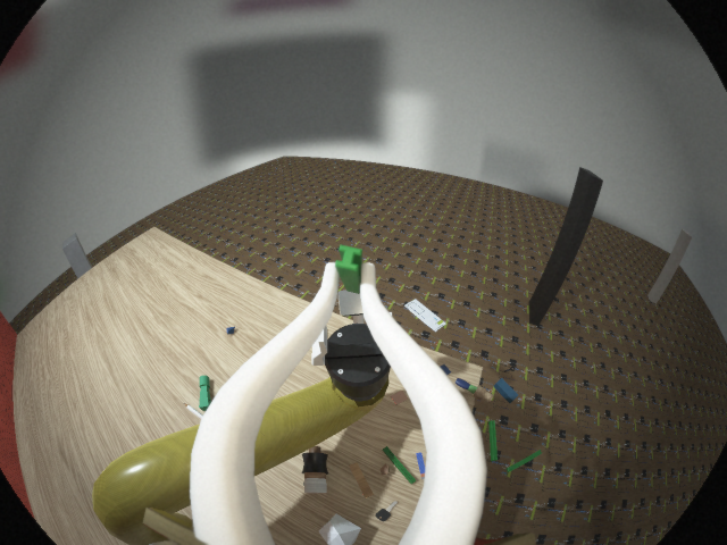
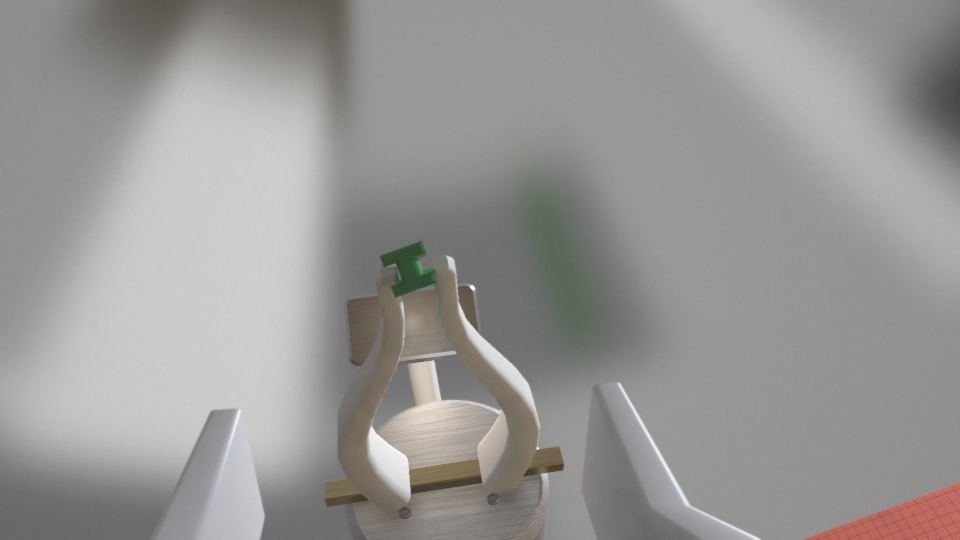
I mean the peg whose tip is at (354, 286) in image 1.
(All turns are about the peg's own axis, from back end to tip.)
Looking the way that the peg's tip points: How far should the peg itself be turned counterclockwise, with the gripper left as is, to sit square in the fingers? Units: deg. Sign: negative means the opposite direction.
13
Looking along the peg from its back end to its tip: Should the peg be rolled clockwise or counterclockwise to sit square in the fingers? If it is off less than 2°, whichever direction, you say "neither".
counterclockwise
